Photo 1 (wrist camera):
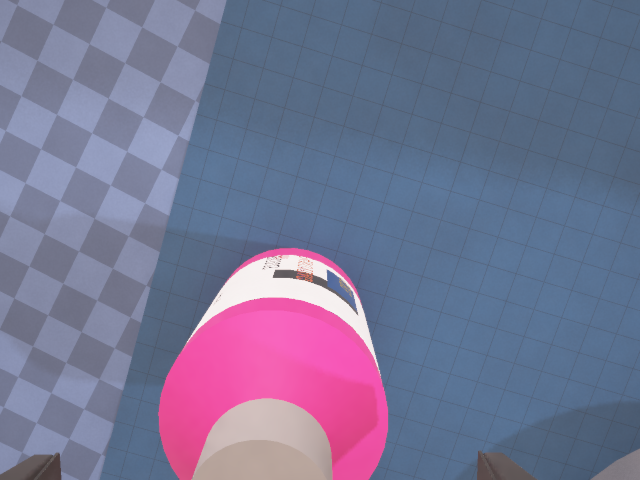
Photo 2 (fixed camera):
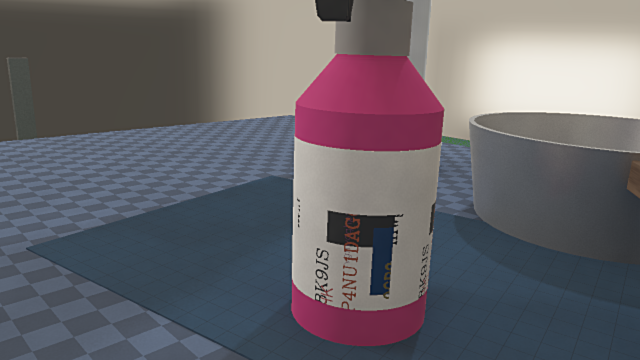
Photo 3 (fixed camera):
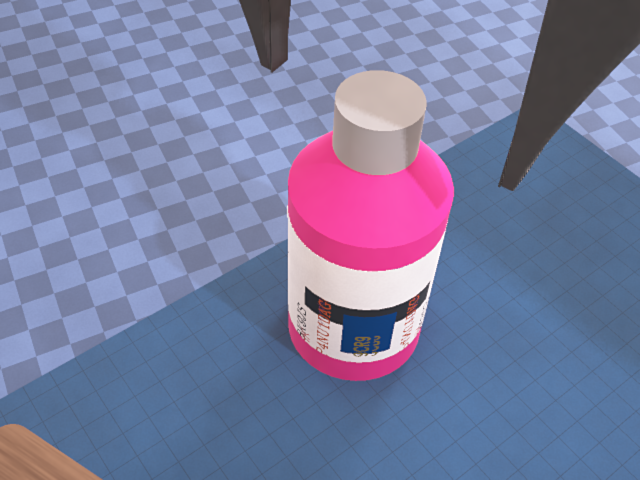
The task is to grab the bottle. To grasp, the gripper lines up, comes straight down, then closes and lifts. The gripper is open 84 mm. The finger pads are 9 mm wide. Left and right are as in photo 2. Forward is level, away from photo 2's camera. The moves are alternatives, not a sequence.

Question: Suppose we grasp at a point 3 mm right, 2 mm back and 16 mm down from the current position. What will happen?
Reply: It's held firmly, and lifts cleanly.

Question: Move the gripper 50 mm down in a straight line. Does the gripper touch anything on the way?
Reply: No

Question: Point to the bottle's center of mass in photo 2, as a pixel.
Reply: [363, 192]
